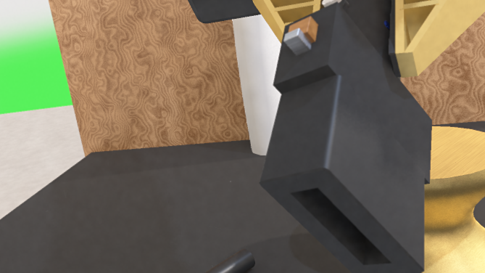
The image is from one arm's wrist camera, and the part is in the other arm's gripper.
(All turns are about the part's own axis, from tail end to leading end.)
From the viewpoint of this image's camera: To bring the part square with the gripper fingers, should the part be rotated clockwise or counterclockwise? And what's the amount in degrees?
19 deg clockwise
